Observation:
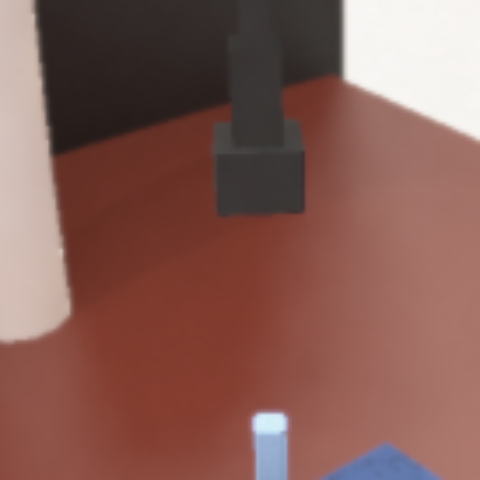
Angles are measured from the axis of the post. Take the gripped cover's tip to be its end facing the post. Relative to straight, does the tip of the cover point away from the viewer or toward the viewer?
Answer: away

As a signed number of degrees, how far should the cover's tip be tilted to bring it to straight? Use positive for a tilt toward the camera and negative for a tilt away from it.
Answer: +9°

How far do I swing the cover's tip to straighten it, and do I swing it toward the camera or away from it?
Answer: 9°, toward the camera

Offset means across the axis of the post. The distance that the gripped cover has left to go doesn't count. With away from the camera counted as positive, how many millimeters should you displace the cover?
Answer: -41.6 mm
